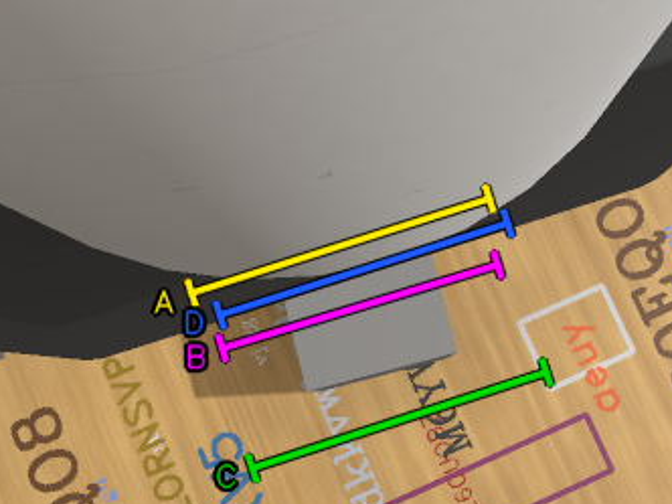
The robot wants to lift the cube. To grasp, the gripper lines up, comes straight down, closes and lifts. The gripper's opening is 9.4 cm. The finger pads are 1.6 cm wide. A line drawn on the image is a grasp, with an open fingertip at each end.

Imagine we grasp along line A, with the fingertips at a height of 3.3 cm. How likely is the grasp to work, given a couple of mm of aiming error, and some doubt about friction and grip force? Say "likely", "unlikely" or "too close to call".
likely
